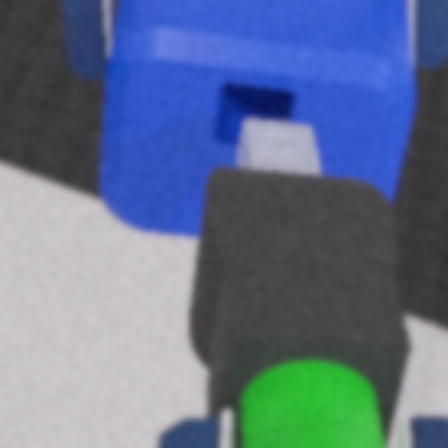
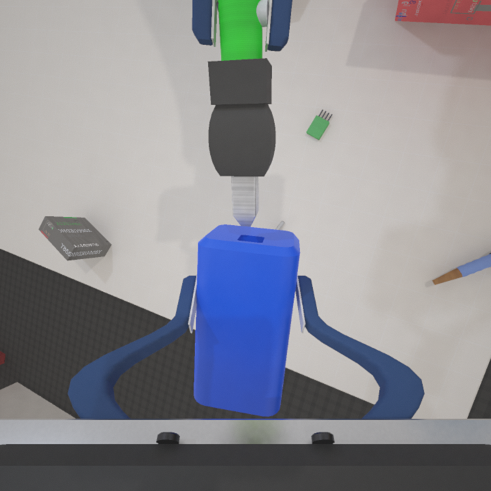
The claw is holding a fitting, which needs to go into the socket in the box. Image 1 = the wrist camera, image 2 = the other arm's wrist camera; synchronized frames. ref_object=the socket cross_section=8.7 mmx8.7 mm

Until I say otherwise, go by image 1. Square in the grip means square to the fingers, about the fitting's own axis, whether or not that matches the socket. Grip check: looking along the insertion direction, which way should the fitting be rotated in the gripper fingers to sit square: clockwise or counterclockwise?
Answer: Counterclockwise
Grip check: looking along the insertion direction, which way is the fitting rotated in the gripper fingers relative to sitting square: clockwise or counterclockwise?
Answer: Clockwise
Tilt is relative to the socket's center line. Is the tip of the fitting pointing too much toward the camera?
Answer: No
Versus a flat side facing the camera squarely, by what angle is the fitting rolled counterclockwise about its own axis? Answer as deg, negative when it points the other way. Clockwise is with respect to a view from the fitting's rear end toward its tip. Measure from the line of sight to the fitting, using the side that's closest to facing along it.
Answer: -15
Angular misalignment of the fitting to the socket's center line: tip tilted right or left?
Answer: left
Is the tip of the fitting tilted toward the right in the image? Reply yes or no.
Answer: no
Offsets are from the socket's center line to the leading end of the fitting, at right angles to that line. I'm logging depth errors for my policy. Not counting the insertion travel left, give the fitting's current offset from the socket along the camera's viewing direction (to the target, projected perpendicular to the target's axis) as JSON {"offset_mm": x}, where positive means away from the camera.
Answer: {"offset_mm": -1.5}
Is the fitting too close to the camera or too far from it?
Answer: Too close
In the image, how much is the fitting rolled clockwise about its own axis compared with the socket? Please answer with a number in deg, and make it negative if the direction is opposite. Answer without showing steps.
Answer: 1
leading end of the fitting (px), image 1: (270, 134)
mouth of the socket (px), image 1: (254, 117)
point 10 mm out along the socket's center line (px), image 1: (251, 172)
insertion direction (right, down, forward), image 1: [-0.02, -0.67, 0.74]
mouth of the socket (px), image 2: (251, 238)
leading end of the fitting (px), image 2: (246, 224)
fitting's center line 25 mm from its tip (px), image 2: (244, 147)
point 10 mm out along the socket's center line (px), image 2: (253, 210)
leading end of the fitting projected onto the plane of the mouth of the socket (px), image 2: (245, 239)
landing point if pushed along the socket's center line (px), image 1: (272, 107)
